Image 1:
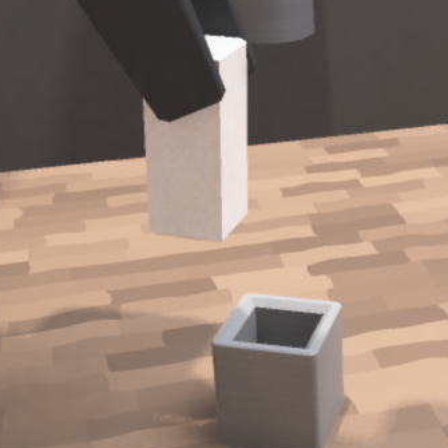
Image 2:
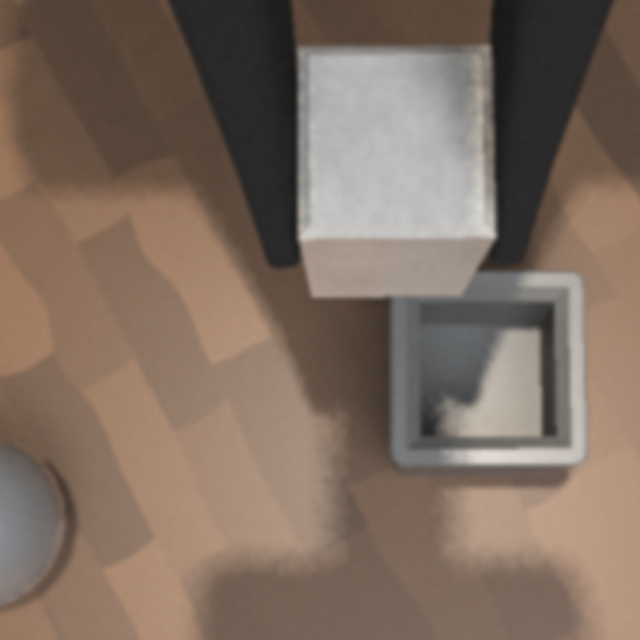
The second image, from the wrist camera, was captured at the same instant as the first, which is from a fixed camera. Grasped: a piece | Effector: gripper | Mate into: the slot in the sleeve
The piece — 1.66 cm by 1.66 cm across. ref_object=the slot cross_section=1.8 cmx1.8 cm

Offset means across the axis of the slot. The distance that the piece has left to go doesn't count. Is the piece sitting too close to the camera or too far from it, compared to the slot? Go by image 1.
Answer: Too close
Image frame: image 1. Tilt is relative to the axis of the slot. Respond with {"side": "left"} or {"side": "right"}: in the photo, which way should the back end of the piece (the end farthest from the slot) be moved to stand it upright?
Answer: {"side": "left"}
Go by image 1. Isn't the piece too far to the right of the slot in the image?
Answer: No
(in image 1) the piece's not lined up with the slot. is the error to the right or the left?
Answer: to the left
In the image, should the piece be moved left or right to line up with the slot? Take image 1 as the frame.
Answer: Right
